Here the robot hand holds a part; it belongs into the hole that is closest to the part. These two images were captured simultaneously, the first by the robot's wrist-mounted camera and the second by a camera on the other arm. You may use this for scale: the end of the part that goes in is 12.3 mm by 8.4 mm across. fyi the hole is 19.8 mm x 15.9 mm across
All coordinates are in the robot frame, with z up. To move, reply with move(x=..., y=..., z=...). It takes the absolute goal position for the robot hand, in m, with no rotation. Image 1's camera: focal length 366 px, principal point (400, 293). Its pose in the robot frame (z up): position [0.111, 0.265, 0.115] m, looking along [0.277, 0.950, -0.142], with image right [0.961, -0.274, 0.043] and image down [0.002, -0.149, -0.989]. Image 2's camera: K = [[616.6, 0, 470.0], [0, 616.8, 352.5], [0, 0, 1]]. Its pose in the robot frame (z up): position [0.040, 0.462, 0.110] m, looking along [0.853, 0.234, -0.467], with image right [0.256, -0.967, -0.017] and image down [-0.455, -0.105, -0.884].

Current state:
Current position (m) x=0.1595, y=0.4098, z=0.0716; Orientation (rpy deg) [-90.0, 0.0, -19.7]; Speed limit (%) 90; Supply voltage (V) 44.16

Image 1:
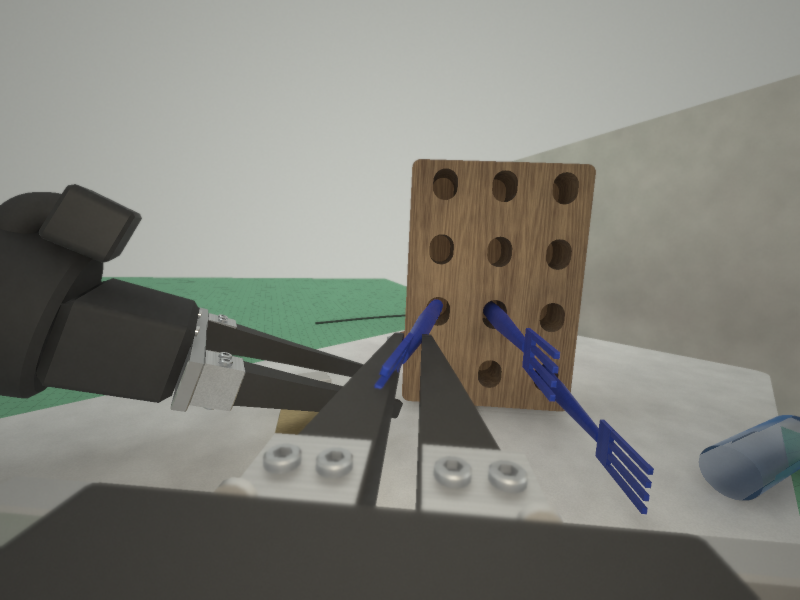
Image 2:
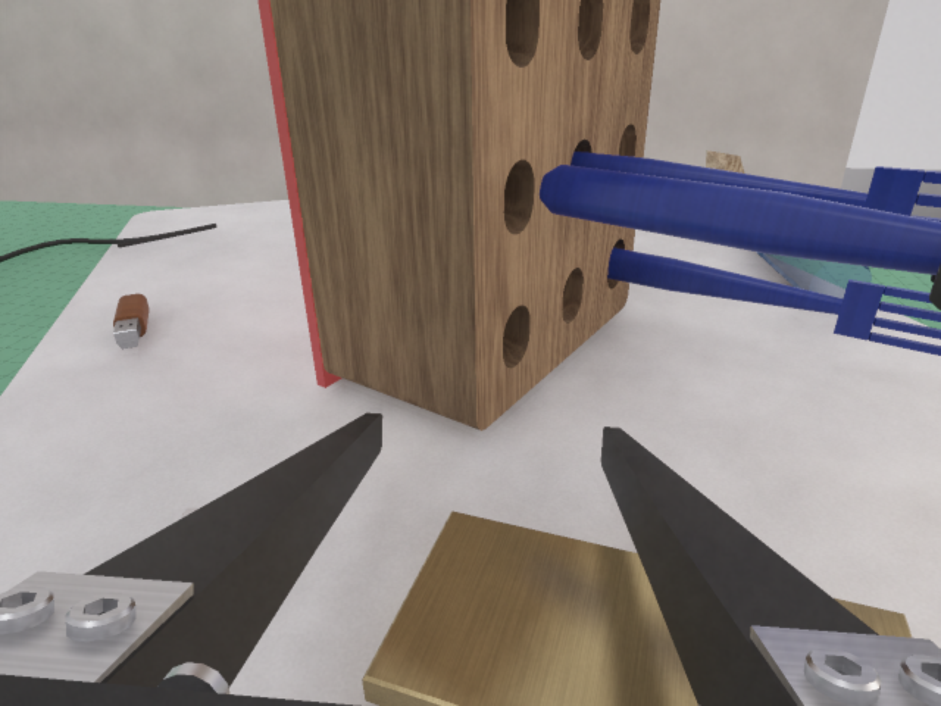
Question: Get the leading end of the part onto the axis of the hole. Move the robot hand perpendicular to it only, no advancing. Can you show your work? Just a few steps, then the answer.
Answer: Now at x=0.1595, y=0.4098, z=0.0716
Move by x=0.0018, y=-0.0006, z=-0.0042
x: 0.1595 + 0.0018 = 0.1613
y: 0.4098 - 0.0006 = 0.4092
z: 0.0716 - 0.0042 = 0.0674
=> move(x=0.1613, y=0.4092, z=0.0674)
